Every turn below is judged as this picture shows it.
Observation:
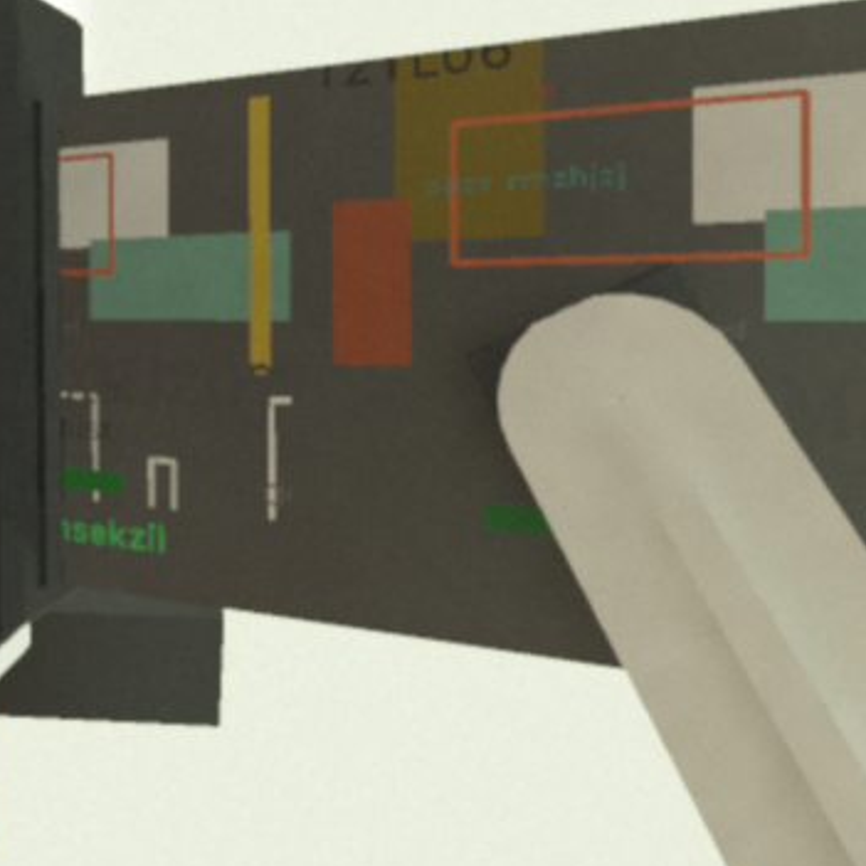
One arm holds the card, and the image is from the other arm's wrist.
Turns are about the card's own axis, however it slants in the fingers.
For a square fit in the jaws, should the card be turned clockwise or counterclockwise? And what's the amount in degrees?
0 degrees
